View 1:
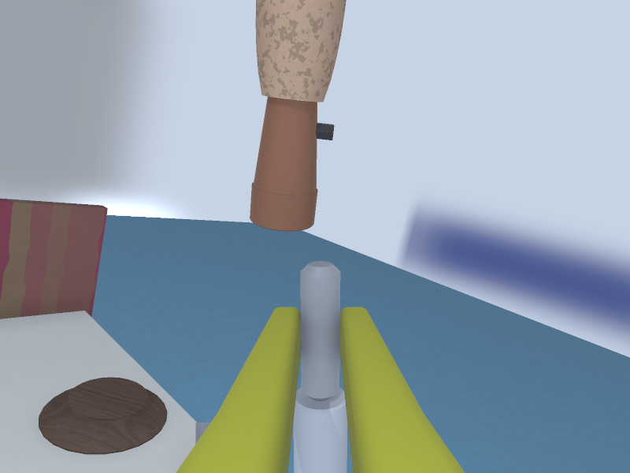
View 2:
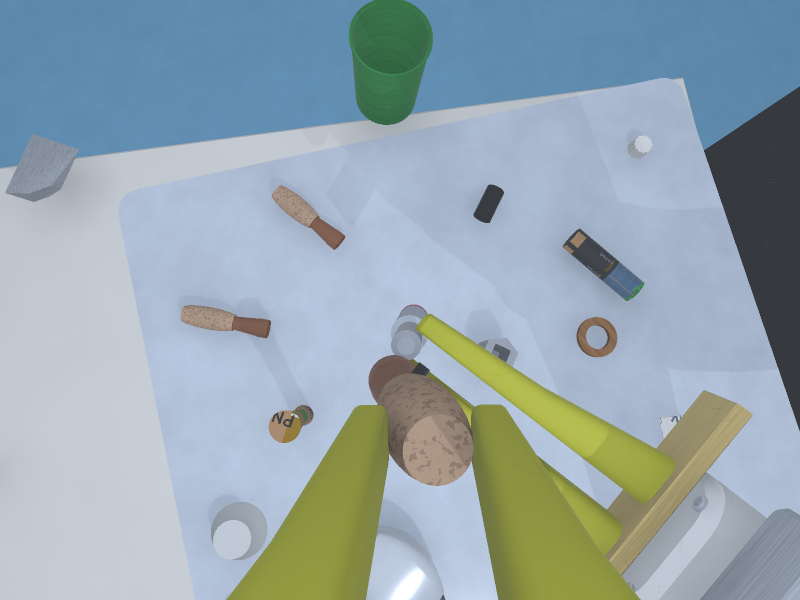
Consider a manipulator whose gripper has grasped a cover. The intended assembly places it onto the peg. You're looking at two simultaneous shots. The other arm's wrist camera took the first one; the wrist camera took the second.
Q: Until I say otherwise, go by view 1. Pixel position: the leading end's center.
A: [282, 221]
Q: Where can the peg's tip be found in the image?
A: [320, 263]
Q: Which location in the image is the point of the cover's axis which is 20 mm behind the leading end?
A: [289, 132]
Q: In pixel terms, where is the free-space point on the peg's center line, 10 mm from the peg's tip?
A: [320, 222]
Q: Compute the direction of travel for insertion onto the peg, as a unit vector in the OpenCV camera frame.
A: [0.00, 0.98, 0.18]
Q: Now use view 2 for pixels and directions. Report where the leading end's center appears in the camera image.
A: [393, 379]
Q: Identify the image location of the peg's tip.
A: [405, 346]
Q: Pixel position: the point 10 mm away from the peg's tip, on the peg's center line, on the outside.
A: [404, 350]
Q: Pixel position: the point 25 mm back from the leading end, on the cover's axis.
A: [405, 398]
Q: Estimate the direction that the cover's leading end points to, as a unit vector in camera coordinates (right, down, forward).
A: [-0.14, -0.04, 0.99]
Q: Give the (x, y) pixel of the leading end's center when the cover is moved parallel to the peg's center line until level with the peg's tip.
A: [395, 373]
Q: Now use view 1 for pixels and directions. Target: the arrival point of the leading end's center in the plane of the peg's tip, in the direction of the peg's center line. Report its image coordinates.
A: [282, 266]
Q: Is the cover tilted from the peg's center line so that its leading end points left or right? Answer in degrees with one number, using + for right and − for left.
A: -6
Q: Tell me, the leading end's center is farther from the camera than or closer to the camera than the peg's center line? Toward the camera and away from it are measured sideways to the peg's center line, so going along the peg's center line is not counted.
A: Closer
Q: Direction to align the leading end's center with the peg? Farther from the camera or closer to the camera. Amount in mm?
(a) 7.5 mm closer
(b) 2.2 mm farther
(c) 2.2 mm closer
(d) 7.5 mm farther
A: b
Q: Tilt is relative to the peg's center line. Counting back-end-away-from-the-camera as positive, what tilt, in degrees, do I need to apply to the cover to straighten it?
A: 8 degrees
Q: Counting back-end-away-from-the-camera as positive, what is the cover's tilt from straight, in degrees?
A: -8 degrees
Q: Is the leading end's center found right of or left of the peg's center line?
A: Left
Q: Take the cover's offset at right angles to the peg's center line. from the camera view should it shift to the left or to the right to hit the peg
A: to the right
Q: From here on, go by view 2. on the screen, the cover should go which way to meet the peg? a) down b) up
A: b
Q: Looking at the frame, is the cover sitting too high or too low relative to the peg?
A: Too low
